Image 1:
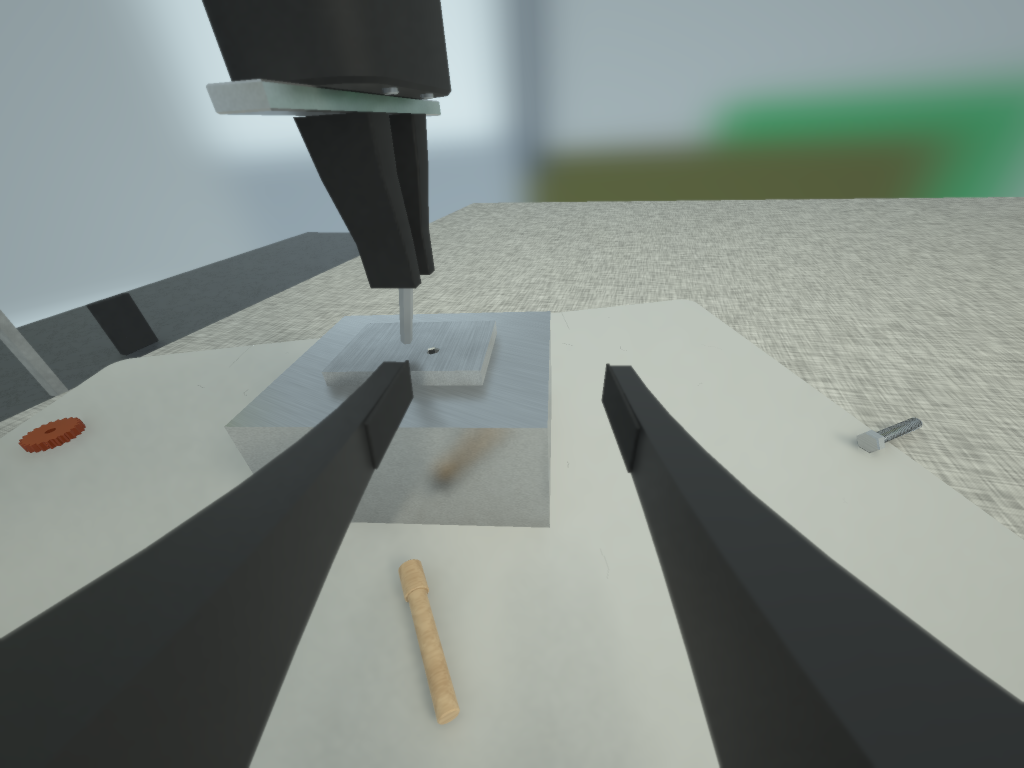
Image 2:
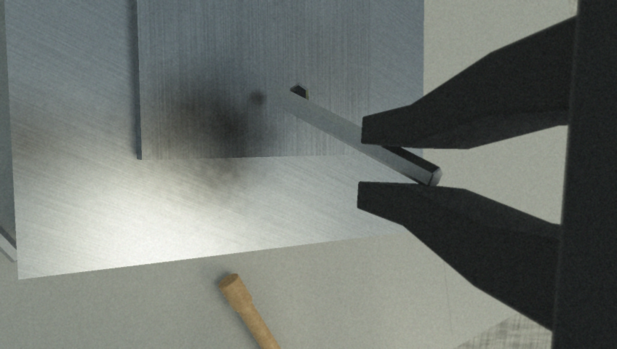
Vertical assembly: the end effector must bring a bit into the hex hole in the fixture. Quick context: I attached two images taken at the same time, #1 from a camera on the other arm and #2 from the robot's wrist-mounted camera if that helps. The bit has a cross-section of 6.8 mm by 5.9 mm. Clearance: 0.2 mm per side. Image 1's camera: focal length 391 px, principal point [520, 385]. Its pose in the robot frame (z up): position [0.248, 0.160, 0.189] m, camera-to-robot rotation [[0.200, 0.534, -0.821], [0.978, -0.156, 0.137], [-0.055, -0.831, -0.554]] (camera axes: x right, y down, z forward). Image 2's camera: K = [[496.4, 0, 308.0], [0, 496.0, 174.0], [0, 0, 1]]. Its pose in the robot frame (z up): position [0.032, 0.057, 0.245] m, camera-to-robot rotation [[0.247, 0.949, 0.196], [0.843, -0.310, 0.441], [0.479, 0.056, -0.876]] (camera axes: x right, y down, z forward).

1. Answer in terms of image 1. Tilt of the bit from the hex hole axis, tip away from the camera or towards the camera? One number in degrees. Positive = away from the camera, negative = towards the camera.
30
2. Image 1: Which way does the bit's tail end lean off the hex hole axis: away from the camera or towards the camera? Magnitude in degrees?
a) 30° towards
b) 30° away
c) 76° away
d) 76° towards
a
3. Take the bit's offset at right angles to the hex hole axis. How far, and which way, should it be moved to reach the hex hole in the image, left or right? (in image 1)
13 mm right
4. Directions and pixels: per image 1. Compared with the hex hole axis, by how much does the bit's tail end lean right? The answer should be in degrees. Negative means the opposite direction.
8
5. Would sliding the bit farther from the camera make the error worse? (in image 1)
Yes
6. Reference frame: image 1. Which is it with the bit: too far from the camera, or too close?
Too far from the camera, 5 mm.
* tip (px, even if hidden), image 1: [406, 340]
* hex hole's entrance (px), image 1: [432, 350]
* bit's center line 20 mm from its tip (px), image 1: [406, 318]
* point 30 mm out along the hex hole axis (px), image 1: [422, 301]
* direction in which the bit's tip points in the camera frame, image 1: [-0.24, 0.49, 0.84]
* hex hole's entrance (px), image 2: [299, 94]
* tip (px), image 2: [273, 93]
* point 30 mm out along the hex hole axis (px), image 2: [343, 86]
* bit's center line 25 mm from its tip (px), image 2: [325, 120]
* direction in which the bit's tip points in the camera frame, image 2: [-0.69, -0.44, 0.57]
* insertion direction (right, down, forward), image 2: [-0.48, -0.06, 0.88]
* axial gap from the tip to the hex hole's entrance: 7 mm
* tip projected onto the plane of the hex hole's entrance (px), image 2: [264, 95]
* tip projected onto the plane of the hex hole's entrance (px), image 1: [409, 351]
